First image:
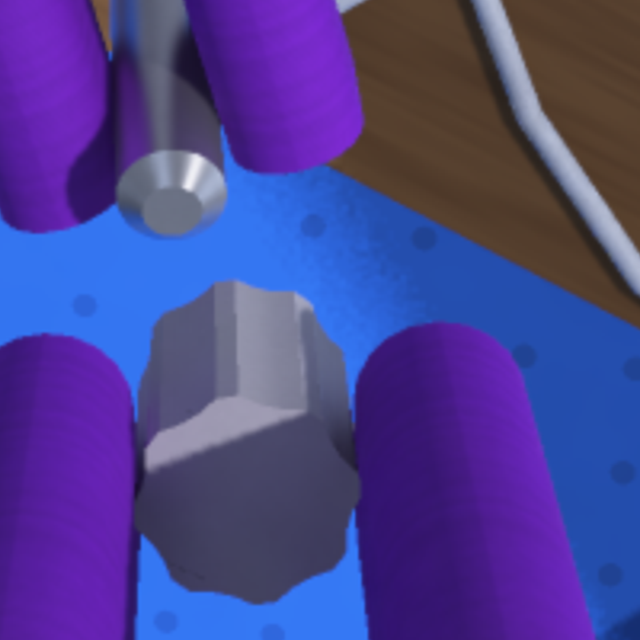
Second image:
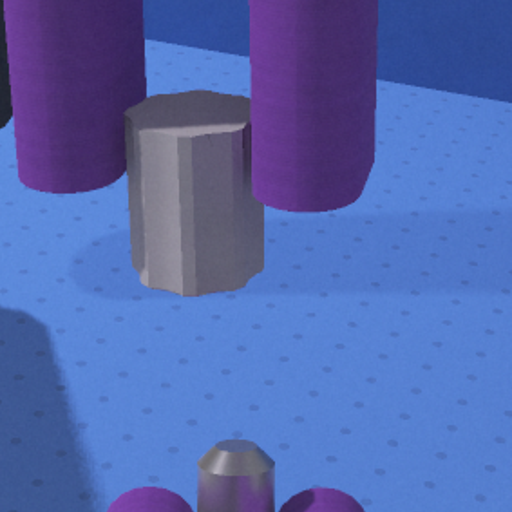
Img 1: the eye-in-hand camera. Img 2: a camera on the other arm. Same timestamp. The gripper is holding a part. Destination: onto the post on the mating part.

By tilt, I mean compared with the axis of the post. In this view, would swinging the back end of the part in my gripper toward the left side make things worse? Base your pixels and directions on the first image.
Yes

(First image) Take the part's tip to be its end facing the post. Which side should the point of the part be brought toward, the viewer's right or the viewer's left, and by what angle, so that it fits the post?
The viewer's left, 1.8°

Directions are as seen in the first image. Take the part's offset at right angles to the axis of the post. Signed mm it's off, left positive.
-4.2 mm

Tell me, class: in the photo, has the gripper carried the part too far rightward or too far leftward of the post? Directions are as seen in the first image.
It has carried it too far rightward.

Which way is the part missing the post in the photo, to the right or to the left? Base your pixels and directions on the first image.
It's missing it to the right.

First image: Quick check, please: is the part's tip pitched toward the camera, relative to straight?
No

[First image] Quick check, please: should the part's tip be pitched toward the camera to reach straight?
Yes
